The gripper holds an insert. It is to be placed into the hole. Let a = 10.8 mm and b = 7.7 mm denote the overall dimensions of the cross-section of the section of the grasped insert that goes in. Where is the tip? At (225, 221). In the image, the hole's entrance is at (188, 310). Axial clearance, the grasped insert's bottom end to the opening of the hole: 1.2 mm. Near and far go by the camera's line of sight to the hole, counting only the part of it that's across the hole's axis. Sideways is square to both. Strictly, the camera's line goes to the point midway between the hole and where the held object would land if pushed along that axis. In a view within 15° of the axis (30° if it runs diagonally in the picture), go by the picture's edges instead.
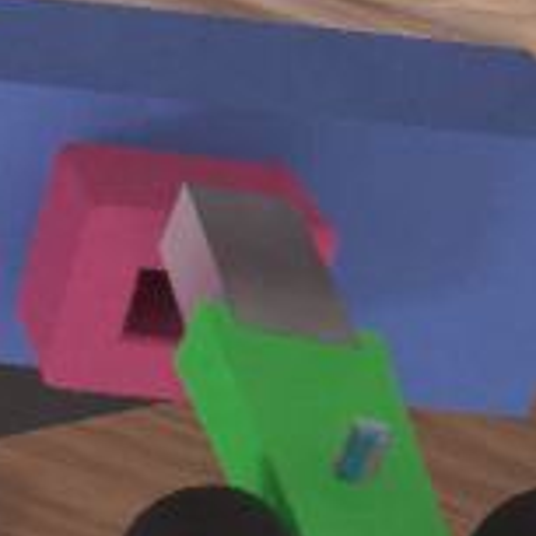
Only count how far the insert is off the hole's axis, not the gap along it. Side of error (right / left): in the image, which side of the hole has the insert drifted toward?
Right
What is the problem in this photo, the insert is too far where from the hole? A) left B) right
B
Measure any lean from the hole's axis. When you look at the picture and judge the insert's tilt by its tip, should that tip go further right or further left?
The tip should go further left.
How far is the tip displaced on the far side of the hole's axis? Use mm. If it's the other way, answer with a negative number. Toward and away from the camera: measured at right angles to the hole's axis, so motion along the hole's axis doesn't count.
-8.4
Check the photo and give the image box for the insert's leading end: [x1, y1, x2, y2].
[160, 181, 292, 261]
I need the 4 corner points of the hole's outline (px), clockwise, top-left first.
(143, 270), (253, 282), (232, 348), (123, 337)
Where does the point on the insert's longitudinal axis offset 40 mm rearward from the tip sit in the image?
(348, 528)
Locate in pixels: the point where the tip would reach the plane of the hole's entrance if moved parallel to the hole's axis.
(221, 215)
